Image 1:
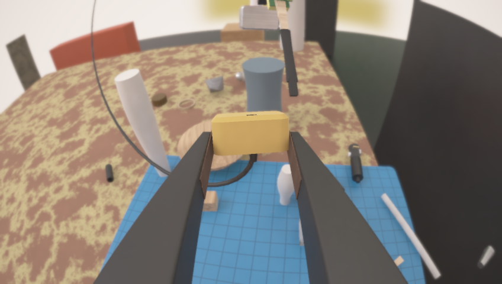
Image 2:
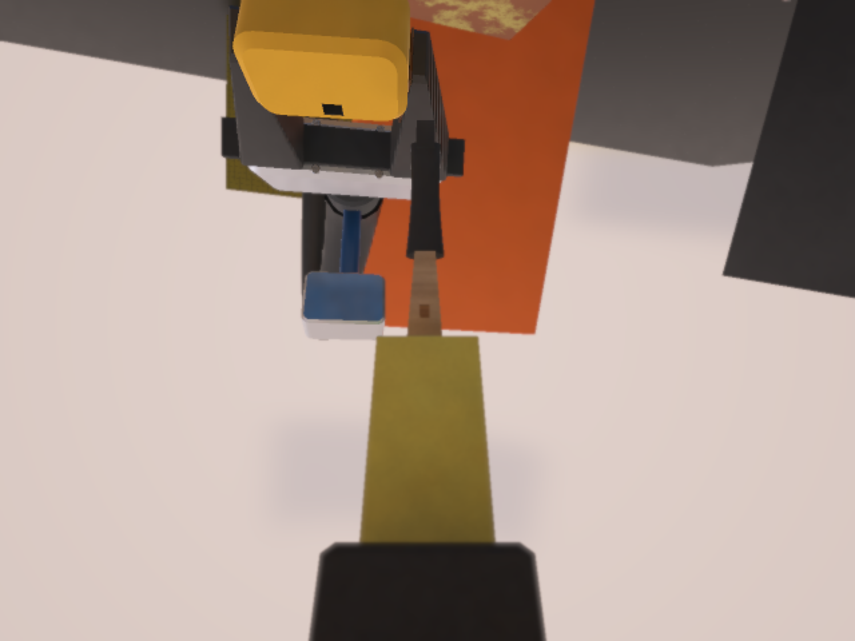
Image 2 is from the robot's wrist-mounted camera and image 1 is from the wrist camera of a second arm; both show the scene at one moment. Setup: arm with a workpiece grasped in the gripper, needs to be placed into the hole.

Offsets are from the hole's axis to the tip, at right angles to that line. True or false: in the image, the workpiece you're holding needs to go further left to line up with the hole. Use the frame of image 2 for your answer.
True

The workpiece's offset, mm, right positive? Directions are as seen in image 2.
25 mm

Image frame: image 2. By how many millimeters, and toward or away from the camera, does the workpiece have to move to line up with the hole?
10 mm away from the camera.

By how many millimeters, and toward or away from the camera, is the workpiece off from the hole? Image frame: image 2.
10 mm toward the camera.

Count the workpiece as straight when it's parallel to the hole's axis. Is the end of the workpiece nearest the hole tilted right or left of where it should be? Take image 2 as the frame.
right

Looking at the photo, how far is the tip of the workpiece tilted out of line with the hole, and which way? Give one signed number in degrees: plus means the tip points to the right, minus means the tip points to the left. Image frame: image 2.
2°

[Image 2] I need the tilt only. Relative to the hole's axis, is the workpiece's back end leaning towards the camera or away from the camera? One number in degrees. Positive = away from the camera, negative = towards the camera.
-20

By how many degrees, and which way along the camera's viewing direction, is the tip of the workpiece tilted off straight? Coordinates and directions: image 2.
20° away from the camera

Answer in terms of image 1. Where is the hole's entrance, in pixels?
(251, 114)

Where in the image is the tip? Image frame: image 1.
(294, 95)

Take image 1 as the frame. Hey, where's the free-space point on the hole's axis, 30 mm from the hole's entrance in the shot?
(249, 60)

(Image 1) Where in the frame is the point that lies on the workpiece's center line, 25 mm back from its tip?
(289, 58)

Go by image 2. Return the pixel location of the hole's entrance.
(332, 109)

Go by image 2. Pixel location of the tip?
(425, 125)

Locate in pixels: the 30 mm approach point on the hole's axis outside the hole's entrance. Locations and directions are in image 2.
(322, 204)

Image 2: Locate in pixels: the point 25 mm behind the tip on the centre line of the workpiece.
(425, 185)

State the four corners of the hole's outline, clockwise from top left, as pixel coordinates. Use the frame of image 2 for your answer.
(322, 104), (341, 105), (343, 115), (324, 114)

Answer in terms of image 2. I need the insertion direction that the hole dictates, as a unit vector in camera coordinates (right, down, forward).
[0.03, -0.96, 0.26]

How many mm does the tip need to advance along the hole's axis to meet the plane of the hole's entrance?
10 mm

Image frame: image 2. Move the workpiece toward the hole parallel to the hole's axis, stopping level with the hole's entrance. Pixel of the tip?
(426, 95)

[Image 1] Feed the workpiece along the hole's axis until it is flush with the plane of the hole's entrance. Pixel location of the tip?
(294, 111)
